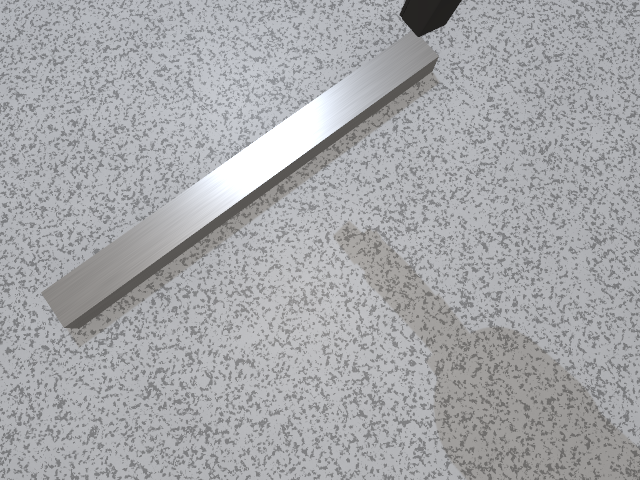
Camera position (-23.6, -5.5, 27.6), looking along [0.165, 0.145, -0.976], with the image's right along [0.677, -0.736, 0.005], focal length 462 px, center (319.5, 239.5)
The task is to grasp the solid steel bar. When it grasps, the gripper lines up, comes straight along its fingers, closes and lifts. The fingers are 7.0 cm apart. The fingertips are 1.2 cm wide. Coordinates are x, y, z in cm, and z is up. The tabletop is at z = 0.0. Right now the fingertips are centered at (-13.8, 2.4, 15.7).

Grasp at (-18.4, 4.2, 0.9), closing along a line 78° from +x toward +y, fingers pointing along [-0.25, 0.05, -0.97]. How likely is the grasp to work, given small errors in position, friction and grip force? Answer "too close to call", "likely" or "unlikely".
likely
